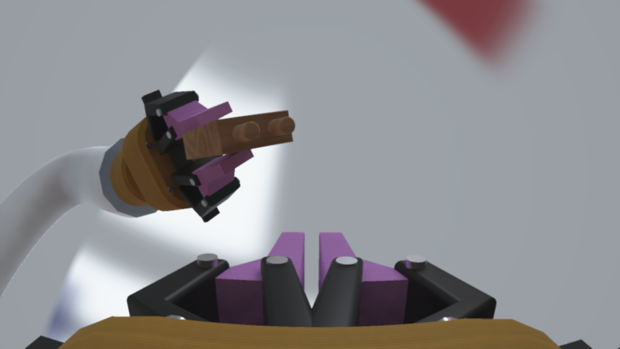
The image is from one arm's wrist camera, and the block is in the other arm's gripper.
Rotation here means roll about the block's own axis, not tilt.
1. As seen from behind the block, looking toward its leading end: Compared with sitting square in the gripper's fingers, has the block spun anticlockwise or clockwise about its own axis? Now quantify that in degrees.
anticlockwise, 16°
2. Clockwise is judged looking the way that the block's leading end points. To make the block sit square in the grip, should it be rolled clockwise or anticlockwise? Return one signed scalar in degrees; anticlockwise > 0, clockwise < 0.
-16
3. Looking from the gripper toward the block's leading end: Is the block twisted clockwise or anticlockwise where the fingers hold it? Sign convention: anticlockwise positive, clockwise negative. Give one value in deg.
16
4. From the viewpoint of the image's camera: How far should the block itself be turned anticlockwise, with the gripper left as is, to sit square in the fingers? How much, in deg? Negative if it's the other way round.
16
